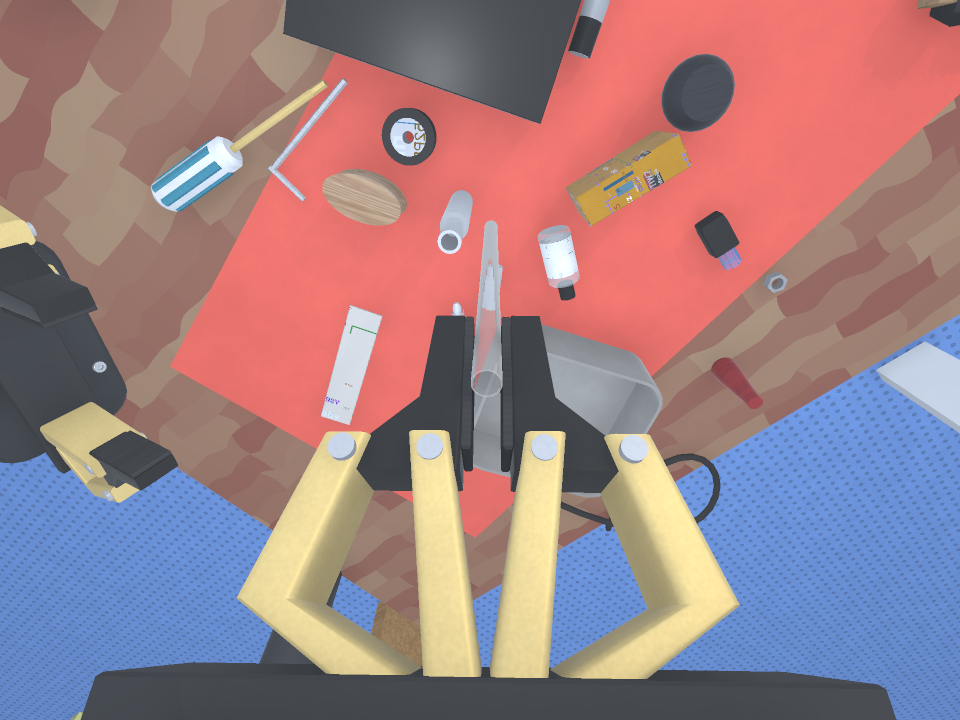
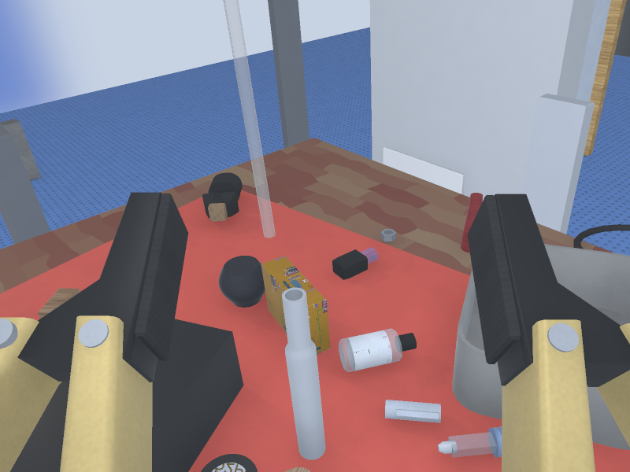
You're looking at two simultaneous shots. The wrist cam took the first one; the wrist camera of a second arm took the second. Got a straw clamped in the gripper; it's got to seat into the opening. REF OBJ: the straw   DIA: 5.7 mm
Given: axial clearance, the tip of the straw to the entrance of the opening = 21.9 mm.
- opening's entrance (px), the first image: x=449, y=242
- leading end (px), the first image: x=491, y=226
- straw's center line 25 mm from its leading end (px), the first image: x=490, y=239
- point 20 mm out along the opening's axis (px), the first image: x=446, y=252
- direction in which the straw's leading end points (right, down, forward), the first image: [0.03, -0.45, 0.89]
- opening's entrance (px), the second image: x=294, y=294
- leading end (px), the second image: x=269, y=234
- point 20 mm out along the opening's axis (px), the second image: x=289, y=260
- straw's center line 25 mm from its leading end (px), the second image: x=262, y=190
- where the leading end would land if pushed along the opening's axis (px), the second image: x=274, y=270
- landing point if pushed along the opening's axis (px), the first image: x=490, y=217

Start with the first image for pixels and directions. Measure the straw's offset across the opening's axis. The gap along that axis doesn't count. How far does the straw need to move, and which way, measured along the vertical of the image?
12.2 mm toward the bottom

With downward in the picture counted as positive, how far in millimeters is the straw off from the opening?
-12.2 mm

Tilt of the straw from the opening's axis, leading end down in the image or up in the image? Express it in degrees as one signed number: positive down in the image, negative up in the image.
1

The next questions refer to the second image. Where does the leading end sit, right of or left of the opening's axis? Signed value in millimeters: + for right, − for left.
-8.0
